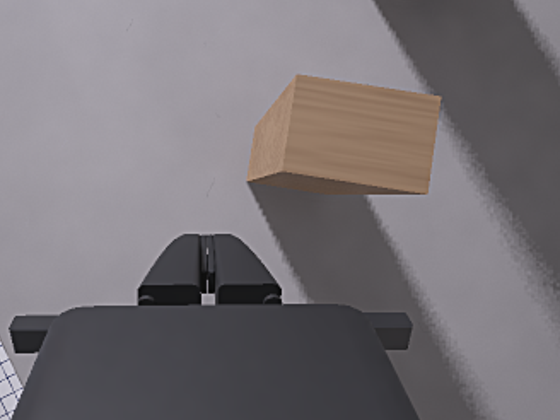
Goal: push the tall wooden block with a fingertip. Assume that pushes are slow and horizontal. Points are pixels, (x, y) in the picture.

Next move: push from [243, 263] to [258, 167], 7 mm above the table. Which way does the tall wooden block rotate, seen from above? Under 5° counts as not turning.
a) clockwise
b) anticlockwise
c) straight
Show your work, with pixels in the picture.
In the picture, it goes mostly up.
The center of mass is at [316, 150]. Projected to the push's height, it's at [293, 159].
The push's line passes left of the center of mass.
Pushing up, left of the center of mass, turns it clockwise.
Answer: a
